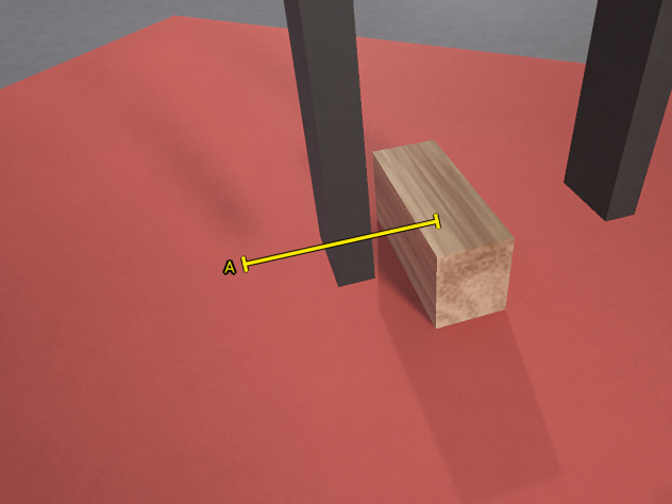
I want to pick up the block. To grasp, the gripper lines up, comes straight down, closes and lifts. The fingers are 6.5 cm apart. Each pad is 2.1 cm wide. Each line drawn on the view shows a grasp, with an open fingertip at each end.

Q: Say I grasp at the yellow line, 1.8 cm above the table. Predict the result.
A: A finger hits the block on the way in.
